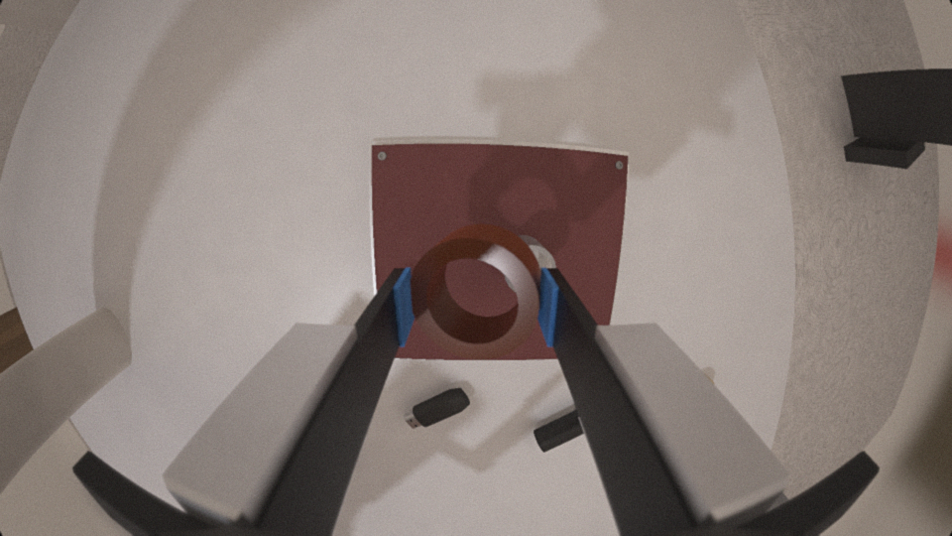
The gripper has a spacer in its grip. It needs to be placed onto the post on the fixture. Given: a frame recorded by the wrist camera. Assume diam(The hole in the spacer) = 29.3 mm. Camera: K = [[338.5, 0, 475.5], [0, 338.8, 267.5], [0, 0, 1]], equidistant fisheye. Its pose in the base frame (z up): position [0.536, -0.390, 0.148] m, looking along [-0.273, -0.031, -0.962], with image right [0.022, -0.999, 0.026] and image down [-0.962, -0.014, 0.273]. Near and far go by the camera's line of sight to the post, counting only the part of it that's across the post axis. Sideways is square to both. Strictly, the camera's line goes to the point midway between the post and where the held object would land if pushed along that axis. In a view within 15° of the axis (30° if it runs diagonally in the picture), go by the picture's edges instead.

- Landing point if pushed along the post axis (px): [482, 269]
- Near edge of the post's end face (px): [523, 252]
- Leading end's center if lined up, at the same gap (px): [538, 283]
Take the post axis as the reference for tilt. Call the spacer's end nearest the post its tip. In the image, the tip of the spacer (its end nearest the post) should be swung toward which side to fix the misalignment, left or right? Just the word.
left
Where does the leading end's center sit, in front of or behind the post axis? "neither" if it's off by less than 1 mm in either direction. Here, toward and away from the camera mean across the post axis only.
In front
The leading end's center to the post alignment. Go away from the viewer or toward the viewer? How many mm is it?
Away, 9.0 mm
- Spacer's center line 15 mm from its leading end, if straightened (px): [486, 294]
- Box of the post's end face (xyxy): [509, 251, 552, 293]
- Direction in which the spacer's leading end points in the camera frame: [0.22, -0.33, 0.92]
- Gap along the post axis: 14.0 mm
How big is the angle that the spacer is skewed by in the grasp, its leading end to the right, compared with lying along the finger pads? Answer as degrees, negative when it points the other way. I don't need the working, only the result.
12.9
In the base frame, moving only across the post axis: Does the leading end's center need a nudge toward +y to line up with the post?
No
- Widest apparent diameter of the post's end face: 44 px
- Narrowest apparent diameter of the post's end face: 41 px
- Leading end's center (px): [484, 280]
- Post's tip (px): [531, 272]
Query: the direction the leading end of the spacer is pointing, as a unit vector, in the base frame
[0.08, -0.25, -0.97]
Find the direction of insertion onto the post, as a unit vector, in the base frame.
[0.00, 0.00, -1.00]
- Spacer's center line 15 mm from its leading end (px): [474, 297]
